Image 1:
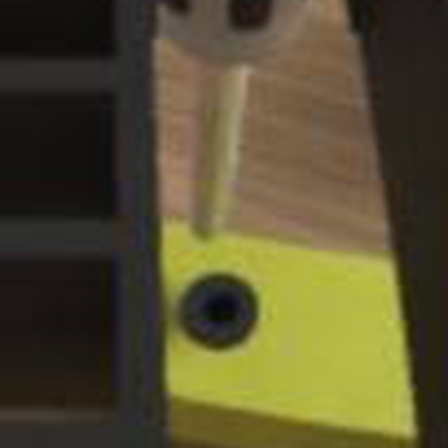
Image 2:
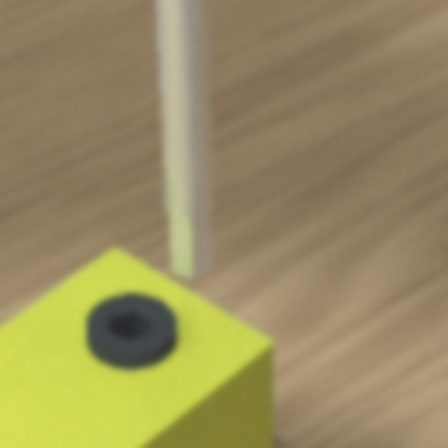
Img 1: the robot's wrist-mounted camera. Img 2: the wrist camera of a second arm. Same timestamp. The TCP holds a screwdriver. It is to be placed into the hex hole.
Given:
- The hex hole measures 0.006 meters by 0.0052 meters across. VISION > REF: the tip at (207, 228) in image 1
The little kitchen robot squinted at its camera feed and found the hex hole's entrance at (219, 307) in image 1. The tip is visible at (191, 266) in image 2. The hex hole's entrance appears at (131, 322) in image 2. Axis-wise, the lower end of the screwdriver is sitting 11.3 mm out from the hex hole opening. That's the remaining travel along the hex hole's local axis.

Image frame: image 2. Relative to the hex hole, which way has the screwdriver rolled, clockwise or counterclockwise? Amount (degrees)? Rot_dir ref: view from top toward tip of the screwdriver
Can't tell exactly from this view: somewhere between 3.0° clockwise and 25.0° counterclockwise. I'd look again from closer, or from another side.

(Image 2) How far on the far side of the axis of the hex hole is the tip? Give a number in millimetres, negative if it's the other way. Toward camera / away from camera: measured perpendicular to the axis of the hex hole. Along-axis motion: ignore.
-2

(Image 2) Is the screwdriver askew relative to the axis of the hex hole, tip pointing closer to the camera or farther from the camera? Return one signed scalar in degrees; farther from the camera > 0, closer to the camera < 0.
0.3

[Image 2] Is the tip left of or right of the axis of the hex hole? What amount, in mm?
8 mm right

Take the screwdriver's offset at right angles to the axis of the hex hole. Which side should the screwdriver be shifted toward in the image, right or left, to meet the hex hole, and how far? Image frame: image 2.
Left, 8 mm

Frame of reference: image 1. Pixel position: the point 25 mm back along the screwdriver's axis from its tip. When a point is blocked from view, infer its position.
(216, 140)

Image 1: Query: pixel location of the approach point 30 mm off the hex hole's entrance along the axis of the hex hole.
(233, 219)

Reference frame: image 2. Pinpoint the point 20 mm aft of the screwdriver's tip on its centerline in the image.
(187, 138)

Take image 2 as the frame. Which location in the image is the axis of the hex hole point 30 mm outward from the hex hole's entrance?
(117, 137)

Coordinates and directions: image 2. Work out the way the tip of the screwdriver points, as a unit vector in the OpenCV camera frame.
[-0.06, 0.64, 0.76]

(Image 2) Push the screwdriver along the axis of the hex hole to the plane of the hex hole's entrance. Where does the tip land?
(194, 332)

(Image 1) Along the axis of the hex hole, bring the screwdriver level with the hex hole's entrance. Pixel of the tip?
(204, 260)

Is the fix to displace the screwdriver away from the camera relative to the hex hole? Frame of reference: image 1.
No

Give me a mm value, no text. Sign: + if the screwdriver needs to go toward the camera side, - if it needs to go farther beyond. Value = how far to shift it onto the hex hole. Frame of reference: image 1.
8
